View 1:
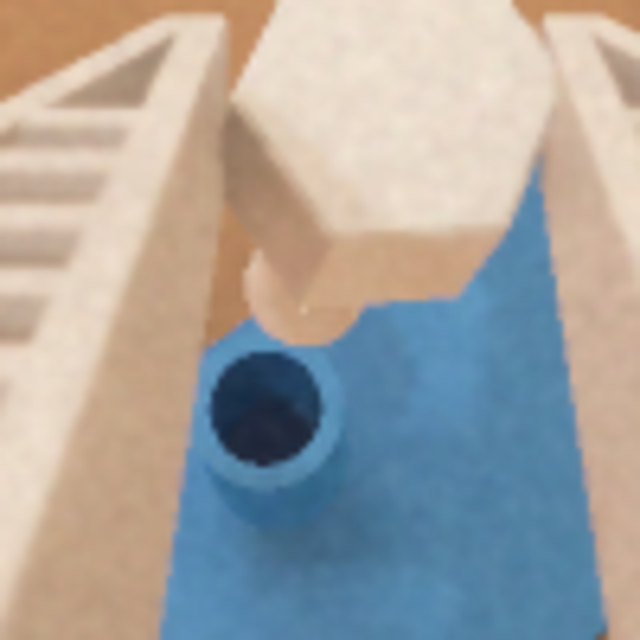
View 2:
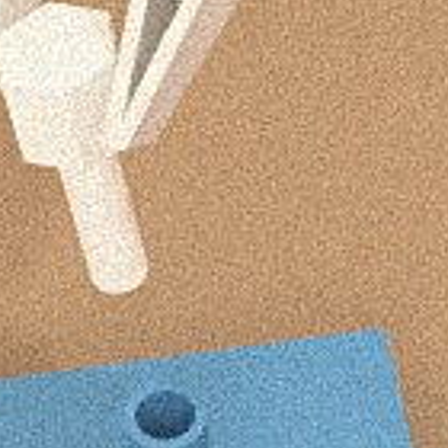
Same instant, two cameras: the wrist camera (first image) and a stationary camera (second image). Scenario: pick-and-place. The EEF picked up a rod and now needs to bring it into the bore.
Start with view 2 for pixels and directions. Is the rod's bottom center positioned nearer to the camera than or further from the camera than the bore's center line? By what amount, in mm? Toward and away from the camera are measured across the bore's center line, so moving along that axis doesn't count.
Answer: 0.8 mm further

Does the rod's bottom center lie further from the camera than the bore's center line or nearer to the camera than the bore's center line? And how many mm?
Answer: 0.8 mm further

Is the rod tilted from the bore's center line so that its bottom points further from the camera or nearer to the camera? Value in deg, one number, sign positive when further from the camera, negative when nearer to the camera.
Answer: -4.5

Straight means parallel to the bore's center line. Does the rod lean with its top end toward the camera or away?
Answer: away

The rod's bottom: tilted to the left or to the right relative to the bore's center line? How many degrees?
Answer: 7.2° right

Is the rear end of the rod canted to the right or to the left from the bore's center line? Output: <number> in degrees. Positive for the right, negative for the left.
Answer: -7.2

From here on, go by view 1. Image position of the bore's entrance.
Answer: (265, 407)

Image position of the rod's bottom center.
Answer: (305, 287)

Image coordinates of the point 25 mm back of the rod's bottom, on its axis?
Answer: (343, 208)

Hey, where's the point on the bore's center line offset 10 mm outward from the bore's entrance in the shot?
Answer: (260, 388)

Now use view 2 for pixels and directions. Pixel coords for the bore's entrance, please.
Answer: (165, 415)

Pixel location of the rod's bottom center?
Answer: (120, 273)

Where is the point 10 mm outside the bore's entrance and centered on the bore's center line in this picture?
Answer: (162, 382)

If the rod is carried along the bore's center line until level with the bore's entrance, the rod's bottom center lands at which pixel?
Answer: (134, 414)

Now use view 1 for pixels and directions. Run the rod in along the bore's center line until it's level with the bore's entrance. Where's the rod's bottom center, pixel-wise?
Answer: (318, 383)
